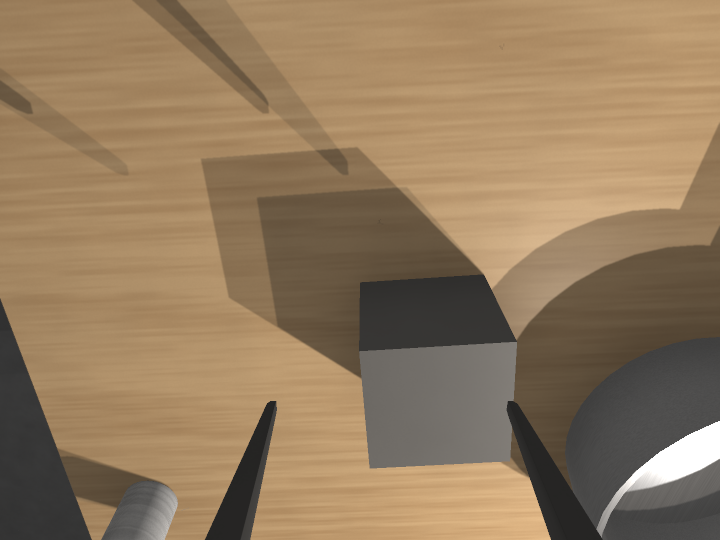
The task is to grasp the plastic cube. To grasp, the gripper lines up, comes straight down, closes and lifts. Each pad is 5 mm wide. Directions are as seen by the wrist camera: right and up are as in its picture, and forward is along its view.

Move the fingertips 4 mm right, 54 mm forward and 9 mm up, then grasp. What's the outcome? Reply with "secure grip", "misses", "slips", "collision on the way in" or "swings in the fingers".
collision on the way in

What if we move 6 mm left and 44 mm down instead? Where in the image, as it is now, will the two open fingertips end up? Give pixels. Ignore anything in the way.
[259, 531] and [489, 532]

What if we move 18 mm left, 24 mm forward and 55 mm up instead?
[241, 249] and [444, 249]

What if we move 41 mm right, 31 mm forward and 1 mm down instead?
[389, 387] and [586, 387]

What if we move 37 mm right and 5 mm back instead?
[382, 408] and [620, 408]

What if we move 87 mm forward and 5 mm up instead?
[303, 351] and [459, 351]

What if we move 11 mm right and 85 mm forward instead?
[324, 362] and [481, 362]

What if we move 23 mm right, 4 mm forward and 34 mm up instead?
[344, 306] and [570, 306]

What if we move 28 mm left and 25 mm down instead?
[197, 476] and [427, 477]
